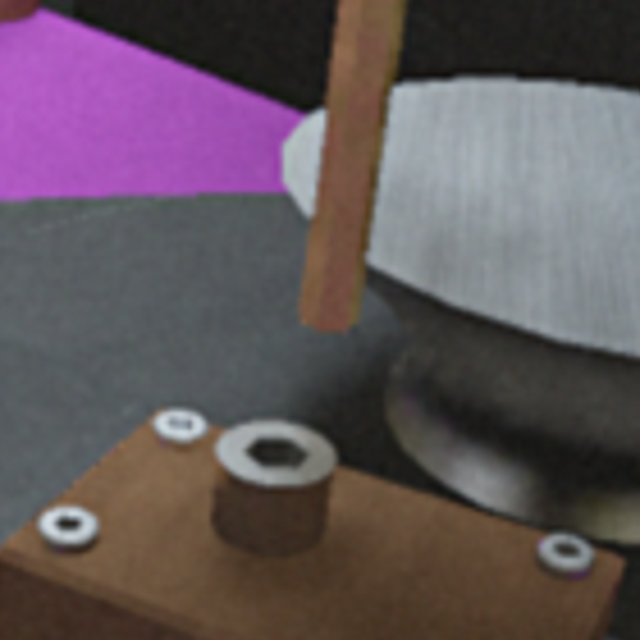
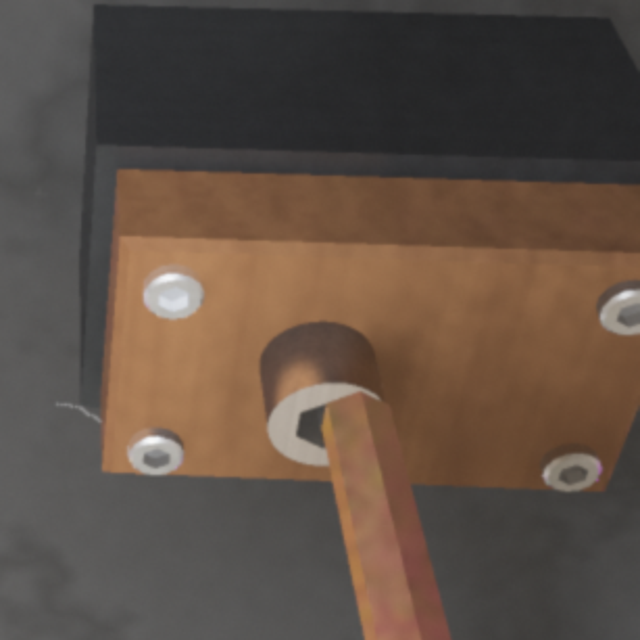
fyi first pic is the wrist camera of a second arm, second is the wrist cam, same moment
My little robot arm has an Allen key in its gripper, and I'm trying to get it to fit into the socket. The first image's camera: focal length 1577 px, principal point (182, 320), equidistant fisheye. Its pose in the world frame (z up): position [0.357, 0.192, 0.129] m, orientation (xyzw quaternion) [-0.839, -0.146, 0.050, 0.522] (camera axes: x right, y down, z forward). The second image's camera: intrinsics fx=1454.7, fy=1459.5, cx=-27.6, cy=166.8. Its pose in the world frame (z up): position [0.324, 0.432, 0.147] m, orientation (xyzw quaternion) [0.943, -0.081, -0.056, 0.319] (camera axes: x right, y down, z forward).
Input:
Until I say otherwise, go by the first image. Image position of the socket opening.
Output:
(276, 452)
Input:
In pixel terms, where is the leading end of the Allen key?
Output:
(327, 321)
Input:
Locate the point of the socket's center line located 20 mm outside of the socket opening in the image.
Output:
(297, 268)
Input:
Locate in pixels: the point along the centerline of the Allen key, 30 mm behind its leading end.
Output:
(368, 35)
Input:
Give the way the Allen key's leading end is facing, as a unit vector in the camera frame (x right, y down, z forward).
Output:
[-0.10, 0.91, 0.41]
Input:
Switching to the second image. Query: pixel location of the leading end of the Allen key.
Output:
(354, 413)
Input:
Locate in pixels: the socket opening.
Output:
(328, 425)
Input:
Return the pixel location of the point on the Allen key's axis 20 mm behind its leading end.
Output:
(398, 599)
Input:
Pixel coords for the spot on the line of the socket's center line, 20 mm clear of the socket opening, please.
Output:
(360, 598)
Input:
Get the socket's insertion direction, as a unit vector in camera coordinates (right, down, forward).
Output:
[0.05, -0.61, 0.79]
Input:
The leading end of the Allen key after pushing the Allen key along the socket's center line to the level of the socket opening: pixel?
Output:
(339, 338)
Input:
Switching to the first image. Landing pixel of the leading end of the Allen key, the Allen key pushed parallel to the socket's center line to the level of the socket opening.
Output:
(317, 401)
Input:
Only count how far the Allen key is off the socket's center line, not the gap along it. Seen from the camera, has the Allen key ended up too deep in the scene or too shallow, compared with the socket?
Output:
Too deep
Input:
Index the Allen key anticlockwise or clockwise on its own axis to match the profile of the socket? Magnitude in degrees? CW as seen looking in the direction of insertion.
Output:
0°
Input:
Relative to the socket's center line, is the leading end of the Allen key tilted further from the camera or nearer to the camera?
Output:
nearer
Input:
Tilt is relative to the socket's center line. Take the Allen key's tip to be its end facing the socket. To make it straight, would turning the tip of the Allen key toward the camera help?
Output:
No
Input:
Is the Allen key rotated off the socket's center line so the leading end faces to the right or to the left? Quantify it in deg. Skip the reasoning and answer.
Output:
left, 1°
